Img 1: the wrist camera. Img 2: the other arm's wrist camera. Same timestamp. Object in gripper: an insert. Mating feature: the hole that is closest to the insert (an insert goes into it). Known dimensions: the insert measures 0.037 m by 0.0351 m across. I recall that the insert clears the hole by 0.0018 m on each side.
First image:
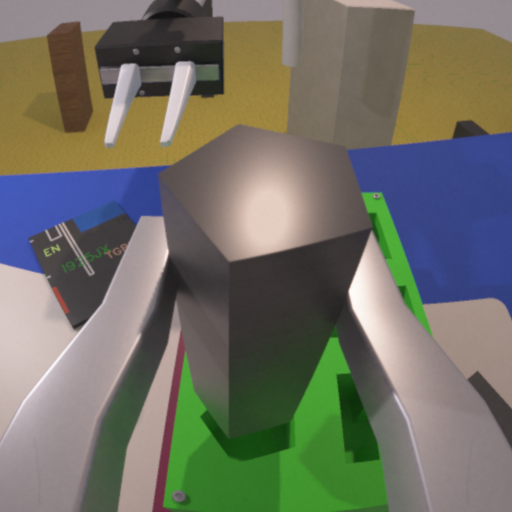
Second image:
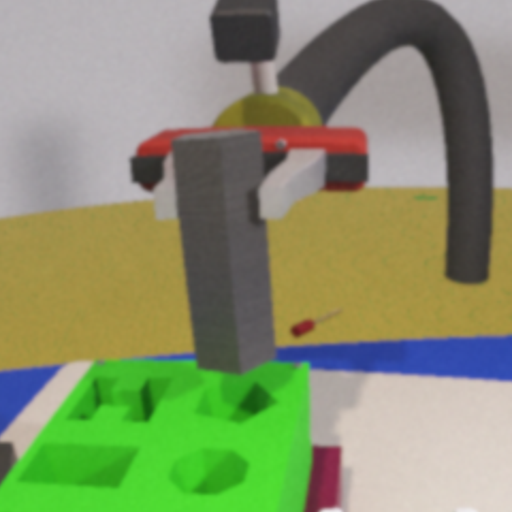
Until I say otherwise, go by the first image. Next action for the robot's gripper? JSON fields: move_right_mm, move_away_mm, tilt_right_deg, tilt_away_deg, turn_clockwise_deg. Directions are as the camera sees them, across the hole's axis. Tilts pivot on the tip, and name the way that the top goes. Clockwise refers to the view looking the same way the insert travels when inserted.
{"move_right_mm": 2.3, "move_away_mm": -2.6, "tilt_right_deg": -2, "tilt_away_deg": 2, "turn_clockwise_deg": 1}
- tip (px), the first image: (246, 393)
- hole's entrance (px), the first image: (252, 419)
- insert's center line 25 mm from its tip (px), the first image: (249, 368)
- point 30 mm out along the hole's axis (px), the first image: (253, 394)
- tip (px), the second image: (235, 358)
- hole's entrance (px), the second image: (235, 400)
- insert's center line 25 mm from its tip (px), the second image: (229, 307)
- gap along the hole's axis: 24.3 mm
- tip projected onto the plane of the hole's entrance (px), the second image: (238, 403)
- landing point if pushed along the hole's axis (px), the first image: (246, 413)

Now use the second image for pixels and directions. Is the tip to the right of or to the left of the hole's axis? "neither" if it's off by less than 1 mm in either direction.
right

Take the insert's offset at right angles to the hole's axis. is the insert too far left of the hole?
no

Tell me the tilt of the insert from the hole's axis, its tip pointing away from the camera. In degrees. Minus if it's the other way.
-2.5

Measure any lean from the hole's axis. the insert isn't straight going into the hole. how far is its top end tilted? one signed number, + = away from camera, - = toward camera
+2.5°
